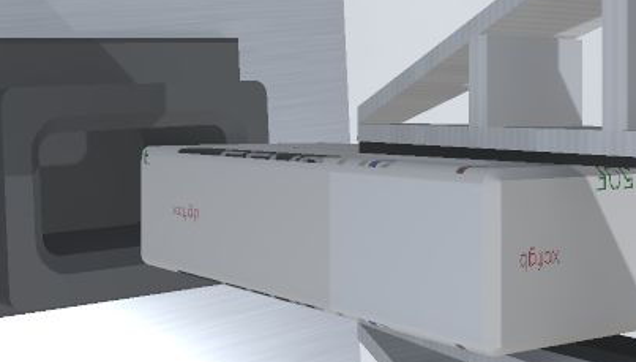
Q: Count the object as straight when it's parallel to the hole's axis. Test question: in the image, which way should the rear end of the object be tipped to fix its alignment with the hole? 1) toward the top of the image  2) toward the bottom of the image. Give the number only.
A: 1
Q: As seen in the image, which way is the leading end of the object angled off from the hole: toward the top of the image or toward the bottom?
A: top
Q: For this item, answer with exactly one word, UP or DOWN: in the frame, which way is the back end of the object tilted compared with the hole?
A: DOWN
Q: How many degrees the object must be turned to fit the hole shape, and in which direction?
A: 2.1° counterclockwise
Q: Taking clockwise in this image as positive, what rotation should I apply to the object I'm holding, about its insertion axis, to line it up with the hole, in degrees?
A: -2.1°
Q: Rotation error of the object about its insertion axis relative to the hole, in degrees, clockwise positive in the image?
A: +2.1
